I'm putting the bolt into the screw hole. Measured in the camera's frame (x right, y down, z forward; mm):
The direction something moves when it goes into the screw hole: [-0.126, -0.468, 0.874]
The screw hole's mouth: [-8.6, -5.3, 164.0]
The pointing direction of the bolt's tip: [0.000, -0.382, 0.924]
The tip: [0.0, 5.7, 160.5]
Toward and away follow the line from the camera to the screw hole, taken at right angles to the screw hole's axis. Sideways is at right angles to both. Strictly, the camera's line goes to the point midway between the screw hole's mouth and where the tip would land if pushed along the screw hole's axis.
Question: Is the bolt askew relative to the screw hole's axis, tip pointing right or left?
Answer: Right
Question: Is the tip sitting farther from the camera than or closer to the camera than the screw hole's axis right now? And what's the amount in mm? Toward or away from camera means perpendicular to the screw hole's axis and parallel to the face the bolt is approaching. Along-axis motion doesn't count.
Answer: Farther, 9.3 mm
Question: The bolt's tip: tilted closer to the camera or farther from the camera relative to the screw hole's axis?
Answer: Farther
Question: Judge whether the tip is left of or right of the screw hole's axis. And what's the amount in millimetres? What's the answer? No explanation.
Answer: Right, 6.0 mm
